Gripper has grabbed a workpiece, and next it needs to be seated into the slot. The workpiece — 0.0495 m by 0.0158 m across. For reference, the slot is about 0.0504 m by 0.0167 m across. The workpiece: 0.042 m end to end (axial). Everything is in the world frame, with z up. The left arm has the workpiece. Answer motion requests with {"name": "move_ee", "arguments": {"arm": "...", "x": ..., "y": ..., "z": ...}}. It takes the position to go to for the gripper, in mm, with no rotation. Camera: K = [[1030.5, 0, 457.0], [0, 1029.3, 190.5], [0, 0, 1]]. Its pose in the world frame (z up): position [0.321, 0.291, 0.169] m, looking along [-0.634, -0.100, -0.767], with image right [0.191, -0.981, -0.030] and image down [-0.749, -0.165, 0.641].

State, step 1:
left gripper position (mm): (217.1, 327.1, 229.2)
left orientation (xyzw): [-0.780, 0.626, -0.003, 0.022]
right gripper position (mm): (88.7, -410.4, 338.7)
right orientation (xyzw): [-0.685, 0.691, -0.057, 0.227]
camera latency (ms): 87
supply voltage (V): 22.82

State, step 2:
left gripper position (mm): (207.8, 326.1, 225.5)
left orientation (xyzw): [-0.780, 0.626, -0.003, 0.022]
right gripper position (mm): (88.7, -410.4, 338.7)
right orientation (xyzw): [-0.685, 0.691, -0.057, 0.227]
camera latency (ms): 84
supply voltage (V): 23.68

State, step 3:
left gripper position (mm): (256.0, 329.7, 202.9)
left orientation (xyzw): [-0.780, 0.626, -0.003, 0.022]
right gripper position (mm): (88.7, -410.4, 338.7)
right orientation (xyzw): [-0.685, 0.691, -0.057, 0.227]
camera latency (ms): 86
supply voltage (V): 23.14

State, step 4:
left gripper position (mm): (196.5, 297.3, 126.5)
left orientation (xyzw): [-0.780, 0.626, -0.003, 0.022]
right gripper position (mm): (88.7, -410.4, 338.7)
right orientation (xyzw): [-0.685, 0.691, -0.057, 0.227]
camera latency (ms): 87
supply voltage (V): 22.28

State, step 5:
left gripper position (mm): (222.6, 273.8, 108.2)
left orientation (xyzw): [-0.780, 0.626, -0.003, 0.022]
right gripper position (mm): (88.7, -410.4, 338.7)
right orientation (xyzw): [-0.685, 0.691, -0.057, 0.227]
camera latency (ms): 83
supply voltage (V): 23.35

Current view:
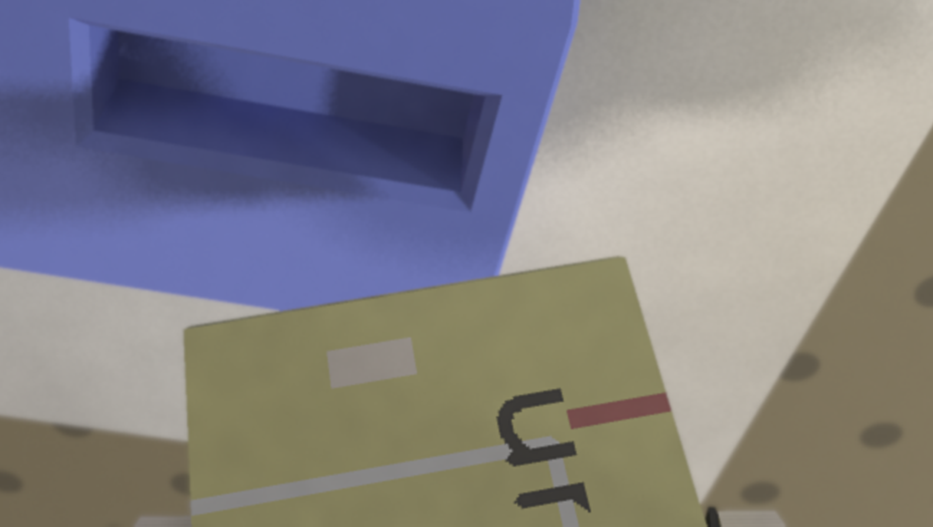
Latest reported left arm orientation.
[-0.780, 0.626, -0.003, 0.022]
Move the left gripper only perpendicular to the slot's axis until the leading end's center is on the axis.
{"name": "move_ee", "arguments": {"arm": "left", "x": 228.6, "y": 293.3, "z": 108.2}}
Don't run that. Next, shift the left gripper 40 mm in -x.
{"name": "move_ee", "arguments": {"arm": "left", "x": 182.6, "y": 273.8, "z": 108.2}}
